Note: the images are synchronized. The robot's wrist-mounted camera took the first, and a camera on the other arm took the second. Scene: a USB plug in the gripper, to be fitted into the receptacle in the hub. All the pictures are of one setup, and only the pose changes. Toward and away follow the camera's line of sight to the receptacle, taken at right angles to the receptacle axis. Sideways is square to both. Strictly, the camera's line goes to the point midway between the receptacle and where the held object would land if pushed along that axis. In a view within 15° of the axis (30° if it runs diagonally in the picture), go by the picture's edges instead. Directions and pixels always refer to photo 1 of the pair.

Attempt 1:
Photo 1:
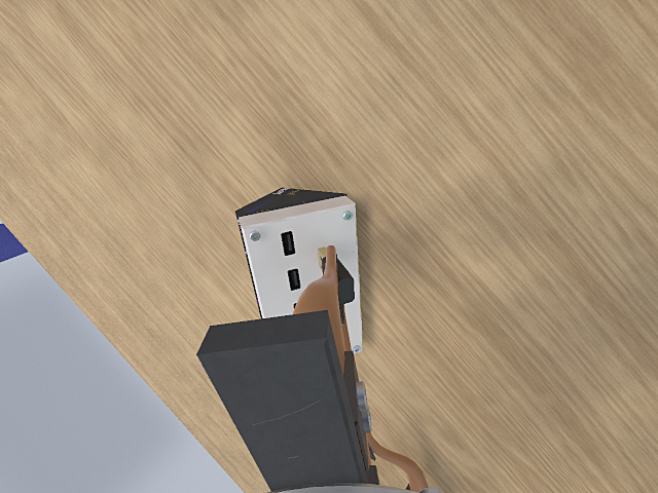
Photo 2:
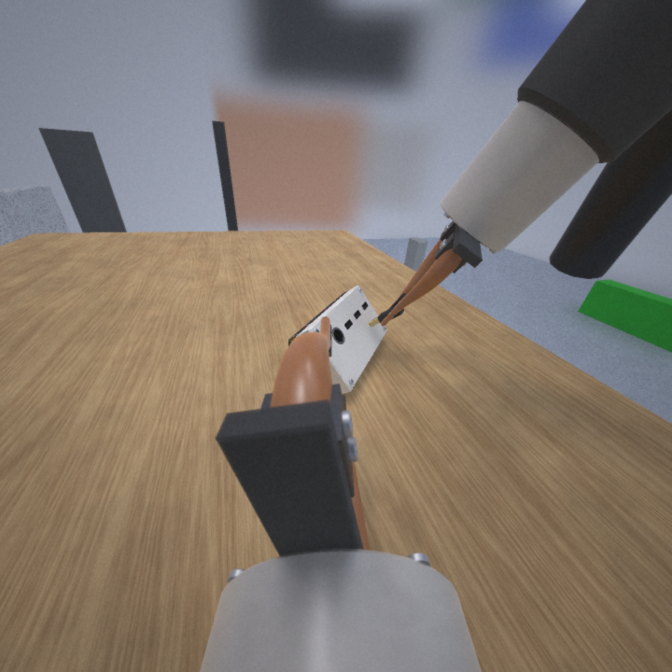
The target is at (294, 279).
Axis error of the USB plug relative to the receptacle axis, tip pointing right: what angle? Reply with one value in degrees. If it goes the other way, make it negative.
0

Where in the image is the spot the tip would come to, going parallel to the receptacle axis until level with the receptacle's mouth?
(321, 255)

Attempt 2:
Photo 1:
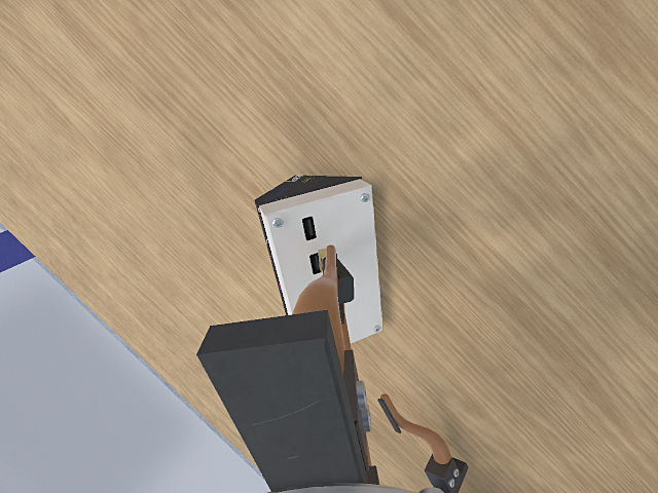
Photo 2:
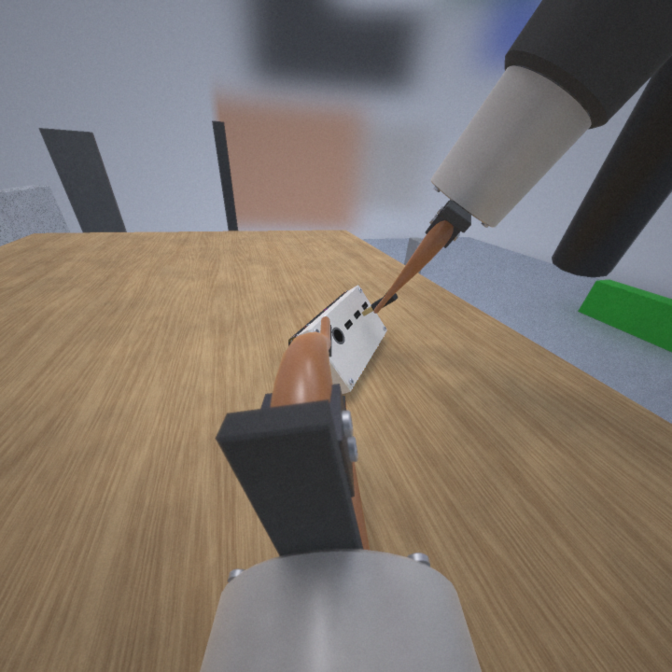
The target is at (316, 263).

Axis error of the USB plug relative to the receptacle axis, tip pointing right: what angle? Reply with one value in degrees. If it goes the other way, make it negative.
0

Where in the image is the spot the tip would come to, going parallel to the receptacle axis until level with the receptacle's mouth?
(319, 254)

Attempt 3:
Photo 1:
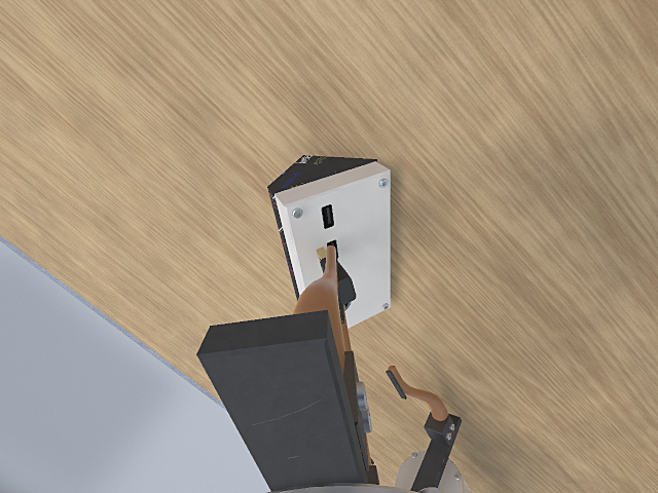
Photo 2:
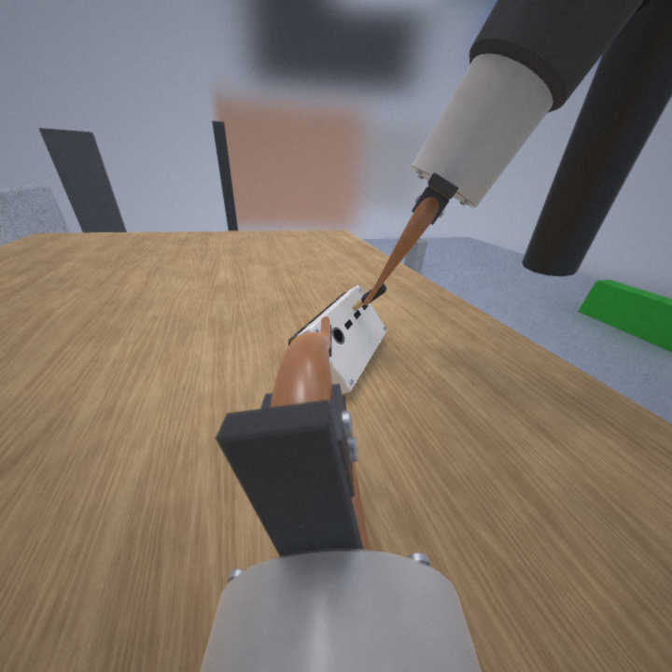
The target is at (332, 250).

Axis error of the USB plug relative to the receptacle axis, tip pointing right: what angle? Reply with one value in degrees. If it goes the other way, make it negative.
1

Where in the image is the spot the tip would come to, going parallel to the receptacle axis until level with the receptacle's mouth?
(320, 255)

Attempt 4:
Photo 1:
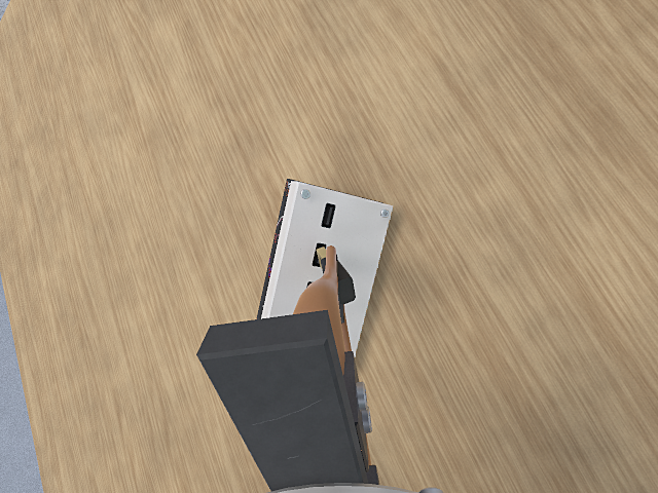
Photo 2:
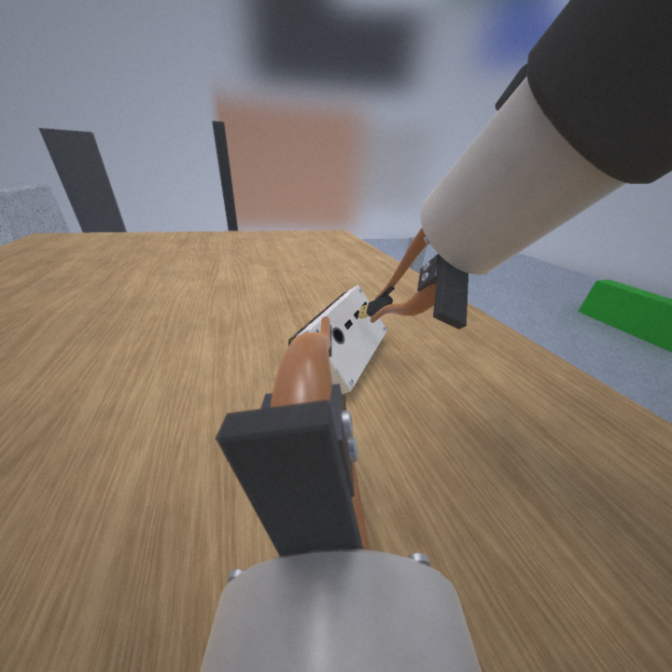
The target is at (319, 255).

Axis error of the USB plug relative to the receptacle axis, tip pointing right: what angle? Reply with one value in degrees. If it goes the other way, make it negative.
-1

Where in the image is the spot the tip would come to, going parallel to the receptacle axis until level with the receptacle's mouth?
(319, 255)

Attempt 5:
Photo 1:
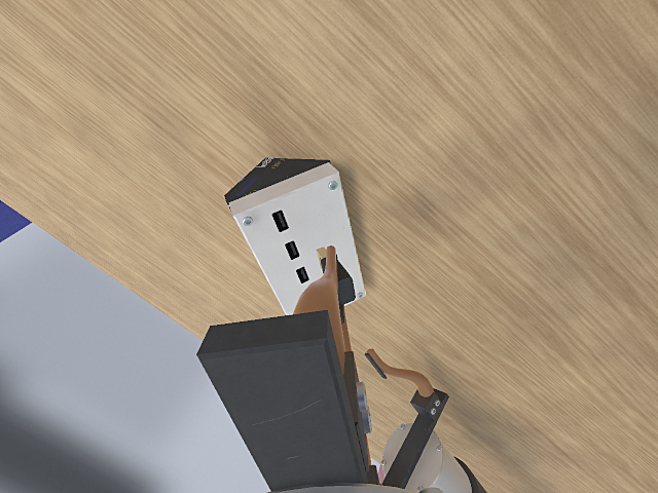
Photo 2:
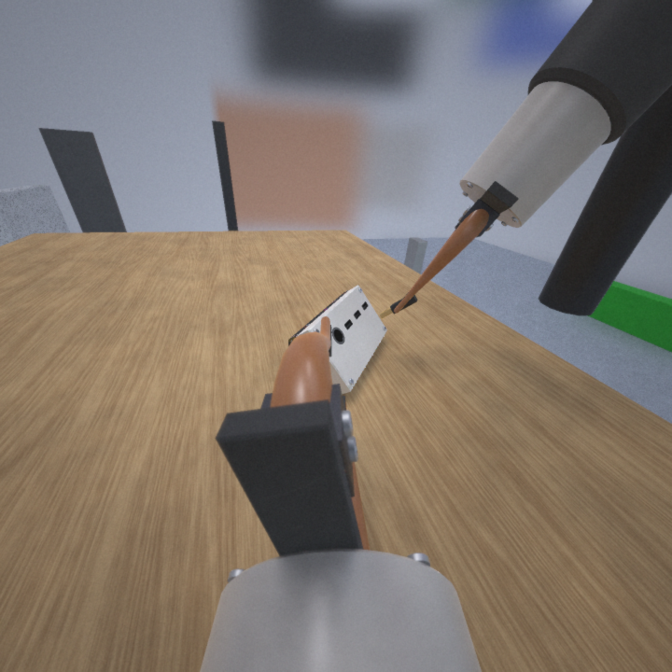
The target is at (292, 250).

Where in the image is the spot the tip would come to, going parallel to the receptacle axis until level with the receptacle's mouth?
(309, 237)

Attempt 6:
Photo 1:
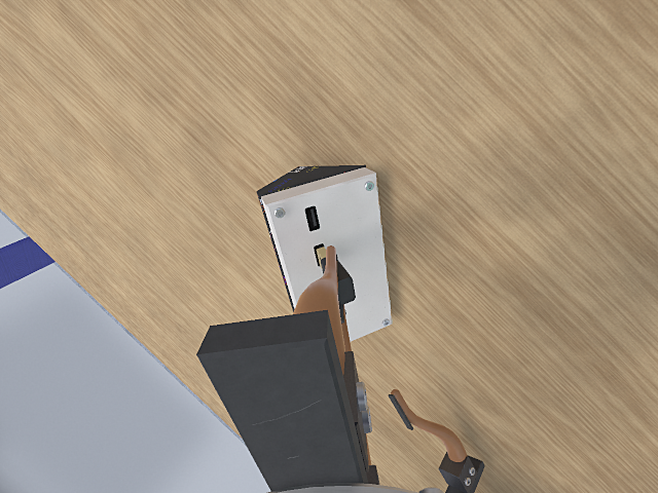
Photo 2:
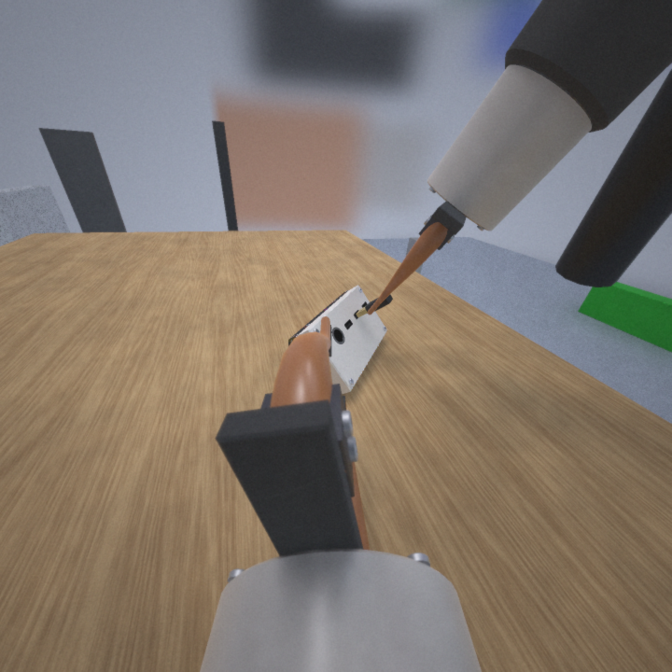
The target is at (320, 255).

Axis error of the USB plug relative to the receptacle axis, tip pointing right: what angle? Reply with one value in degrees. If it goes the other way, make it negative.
0

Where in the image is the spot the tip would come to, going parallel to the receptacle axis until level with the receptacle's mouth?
(320, 255)
